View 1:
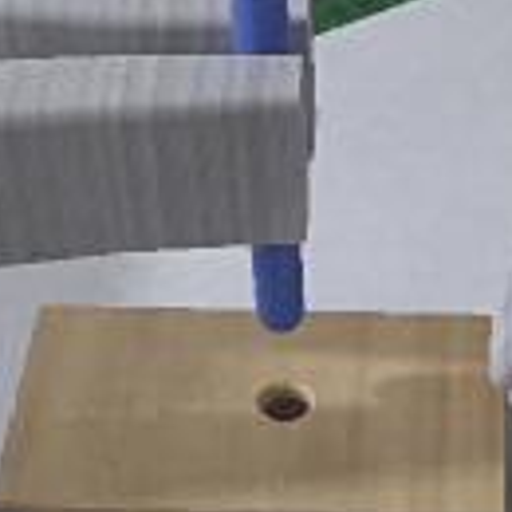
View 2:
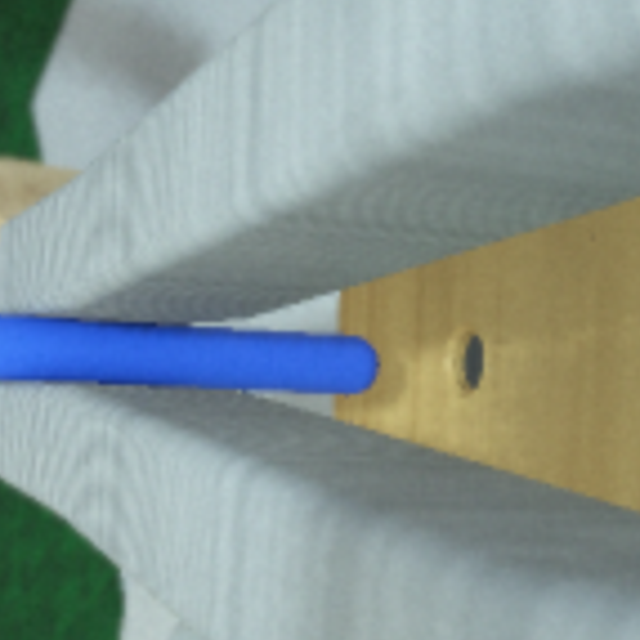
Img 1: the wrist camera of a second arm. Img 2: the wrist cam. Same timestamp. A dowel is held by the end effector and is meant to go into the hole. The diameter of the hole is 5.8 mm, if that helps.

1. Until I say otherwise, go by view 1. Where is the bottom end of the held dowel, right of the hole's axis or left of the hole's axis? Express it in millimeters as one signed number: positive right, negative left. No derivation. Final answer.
+0.1

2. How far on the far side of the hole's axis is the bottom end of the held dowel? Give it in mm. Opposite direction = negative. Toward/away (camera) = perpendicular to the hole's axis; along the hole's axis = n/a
+1.0

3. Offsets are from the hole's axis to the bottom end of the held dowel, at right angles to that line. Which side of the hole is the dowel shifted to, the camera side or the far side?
The far side, 1.0 mm.

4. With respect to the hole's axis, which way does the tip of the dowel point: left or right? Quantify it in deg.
0°
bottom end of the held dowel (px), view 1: [281, 327]
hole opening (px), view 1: [285, 400]
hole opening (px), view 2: [463, 361]
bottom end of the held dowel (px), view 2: [374, 366]
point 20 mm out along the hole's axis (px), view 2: [281, 350]
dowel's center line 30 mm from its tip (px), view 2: [74, 350]
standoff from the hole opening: 10.1 mm
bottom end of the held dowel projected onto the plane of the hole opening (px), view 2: [463, 371]
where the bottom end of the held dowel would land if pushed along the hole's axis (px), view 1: [286, 395]
